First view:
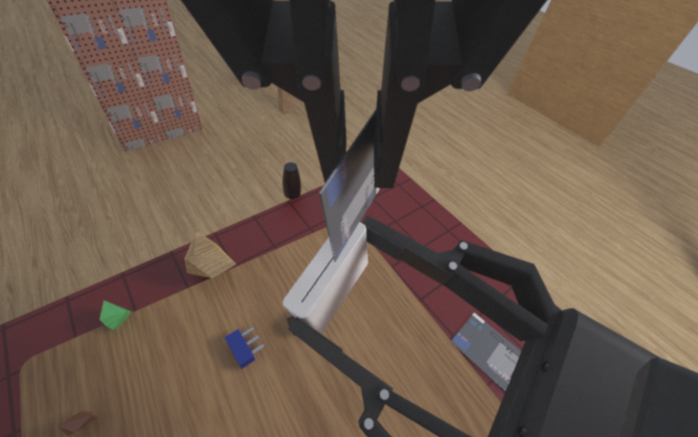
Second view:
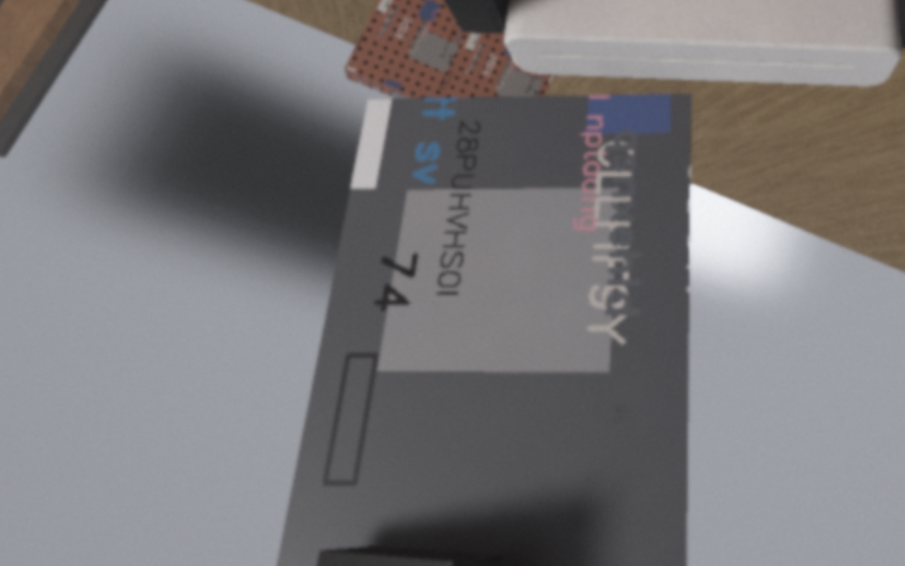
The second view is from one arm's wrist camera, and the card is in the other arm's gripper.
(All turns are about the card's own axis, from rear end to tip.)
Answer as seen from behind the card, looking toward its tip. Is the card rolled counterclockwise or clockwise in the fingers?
Clockwise

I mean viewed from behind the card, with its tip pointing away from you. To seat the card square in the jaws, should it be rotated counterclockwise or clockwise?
Counterclockwise

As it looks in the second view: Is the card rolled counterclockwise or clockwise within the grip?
Clockwise

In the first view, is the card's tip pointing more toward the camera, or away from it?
Away

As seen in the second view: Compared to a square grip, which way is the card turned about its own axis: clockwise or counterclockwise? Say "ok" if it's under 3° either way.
Clockwise
